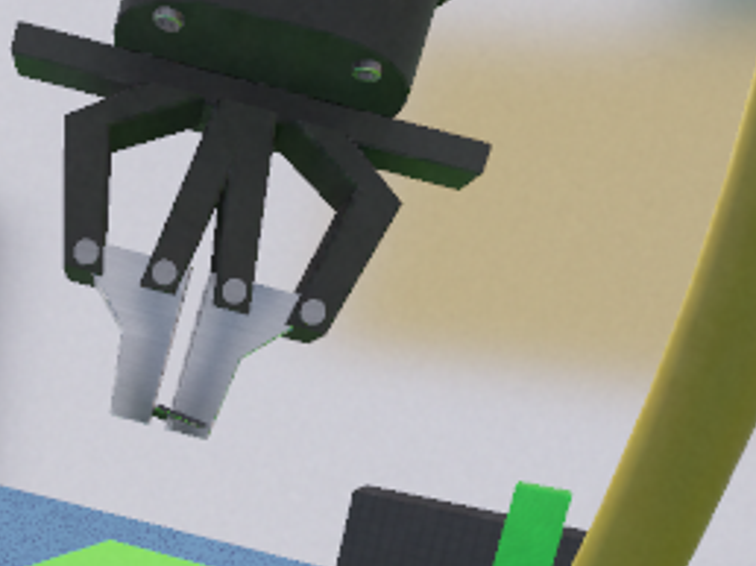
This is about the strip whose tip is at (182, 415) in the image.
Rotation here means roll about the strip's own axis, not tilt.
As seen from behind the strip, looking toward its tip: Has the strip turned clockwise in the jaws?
No

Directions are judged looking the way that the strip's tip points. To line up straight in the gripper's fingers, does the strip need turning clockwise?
Yes

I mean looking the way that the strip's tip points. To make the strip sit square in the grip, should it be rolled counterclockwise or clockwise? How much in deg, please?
8° clockwise
